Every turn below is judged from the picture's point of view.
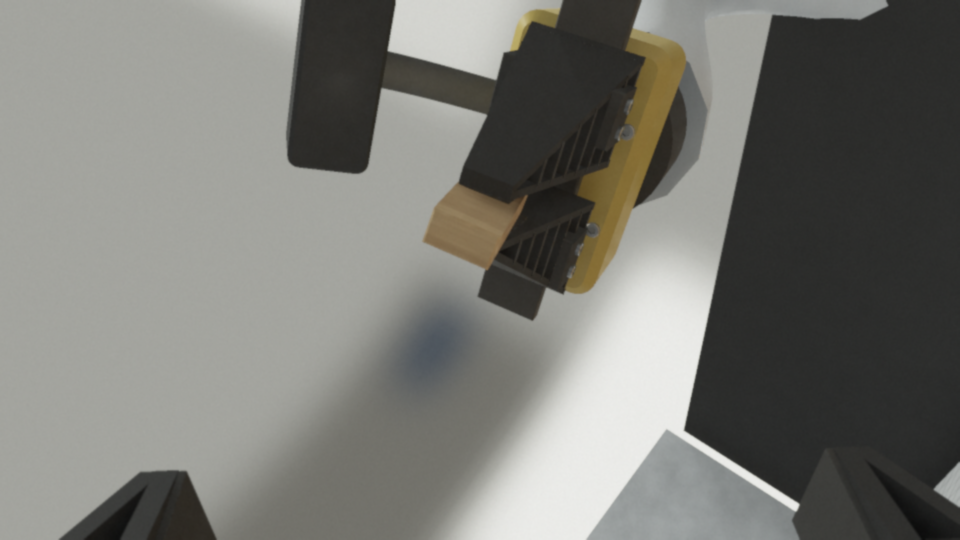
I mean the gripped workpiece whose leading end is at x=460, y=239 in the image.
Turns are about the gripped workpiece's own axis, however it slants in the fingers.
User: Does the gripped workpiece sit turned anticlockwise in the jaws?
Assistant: No
